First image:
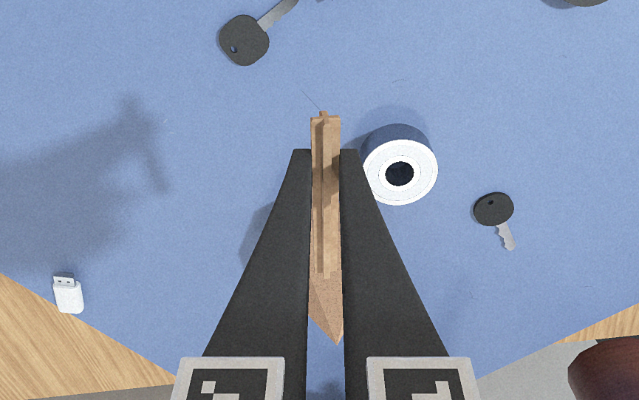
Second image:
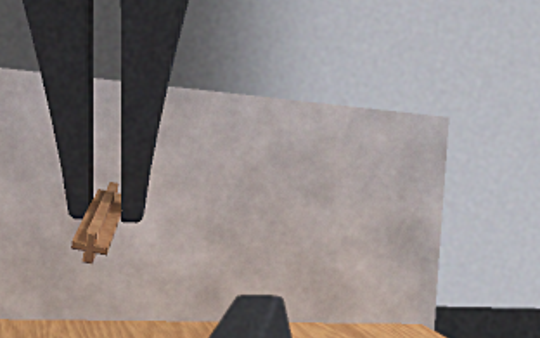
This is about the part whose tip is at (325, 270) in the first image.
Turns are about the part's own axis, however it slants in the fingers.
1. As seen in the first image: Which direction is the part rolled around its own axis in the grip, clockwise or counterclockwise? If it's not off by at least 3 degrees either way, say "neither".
Counterclockwise
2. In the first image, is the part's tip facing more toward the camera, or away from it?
Away
